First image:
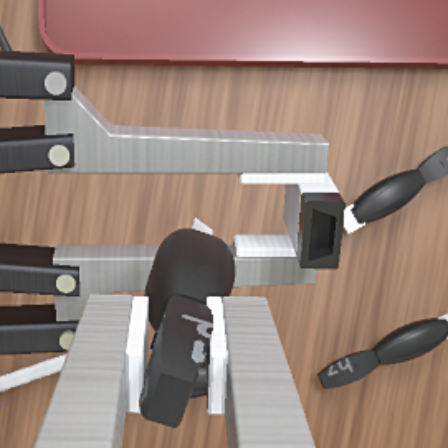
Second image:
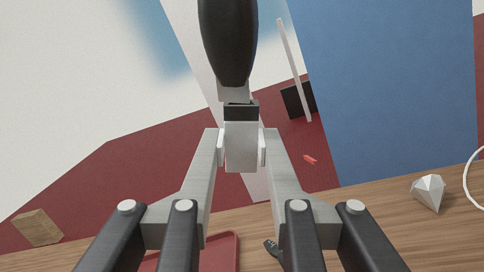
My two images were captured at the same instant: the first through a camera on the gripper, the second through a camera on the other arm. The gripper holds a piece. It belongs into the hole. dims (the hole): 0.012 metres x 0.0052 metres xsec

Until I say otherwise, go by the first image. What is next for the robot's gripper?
Tilt the piece's rear end 2.5° to the right and 4.9° away from the viewer, pivoting on its tip. Twist it 16.4° anticlockwise, as seen from its rear end. Move the piece 25.5 mm to the right and 9.5 mm away from the viewer. Then push it straight in.
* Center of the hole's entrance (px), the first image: (322, 235)
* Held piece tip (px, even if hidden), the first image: (196, 244)
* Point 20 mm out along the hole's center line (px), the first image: (338, 270)
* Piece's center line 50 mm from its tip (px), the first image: (179, 338)
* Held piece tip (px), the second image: (236, 100)
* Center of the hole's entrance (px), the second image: (241, 102)
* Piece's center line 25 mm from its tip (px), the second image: (228, 16)
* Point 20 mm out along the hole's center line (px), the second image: (241, 55)
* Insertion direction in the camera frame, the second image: [0.00, 0.87, 0.49]
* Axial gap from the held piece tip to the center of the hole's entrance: 11.2 mm
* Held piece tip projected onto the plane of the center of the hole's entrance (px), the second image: (236, 130)
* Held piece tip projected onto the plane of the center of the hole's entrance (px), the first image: (196, 226)
